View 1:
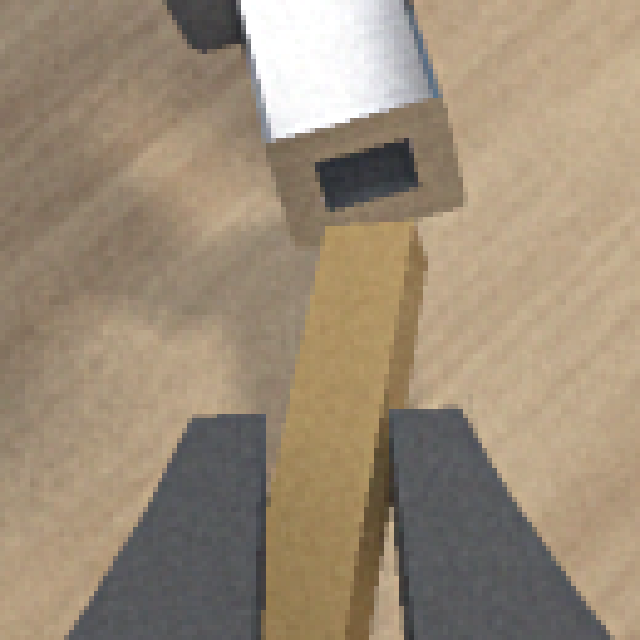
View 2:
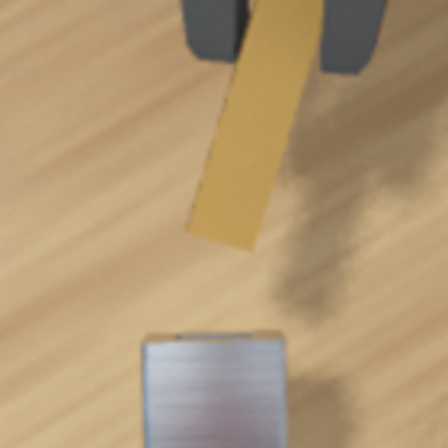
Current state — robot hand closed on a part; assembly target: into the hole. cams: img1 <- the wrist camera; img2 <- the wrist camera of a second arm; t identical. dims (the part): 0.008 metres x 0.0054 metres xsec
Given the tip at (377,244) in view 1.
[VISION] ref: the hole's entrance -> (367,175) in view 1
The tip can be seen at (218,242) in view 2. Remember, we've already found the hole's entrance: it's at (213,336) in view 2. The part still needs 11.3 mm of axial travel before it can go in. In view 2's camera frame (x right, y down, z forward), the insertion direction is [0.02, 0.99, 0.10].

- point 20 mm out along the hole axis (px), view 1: (409,329)
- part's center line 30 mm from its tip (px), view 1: (325,530)
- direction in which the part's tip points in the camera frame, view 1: [0.13, -0.71, 0.69]
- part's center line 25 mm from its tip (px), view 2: (281,35)
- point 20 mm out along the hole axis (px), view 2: (209,168)
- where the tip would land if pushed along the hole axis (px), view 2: (220,337)
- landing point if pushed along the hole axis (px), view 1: (355,160)
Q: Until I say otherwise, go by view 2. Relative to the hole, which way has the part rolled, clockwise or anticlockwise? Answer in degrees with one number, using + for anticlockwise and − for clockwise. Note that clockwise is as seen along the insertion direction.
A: 4
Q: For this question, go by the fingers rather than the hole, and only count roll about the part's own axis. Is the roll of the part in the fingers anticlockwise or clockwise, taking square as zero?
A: anticlockwise
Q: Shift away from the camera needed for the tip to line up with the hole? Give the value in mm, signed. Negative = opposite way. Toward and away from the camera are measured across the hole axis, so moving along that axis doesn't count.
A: 2.2
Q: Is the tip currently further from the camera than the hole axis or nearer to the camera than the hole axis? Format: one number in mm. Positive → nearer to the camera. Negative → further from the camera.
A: 2.2
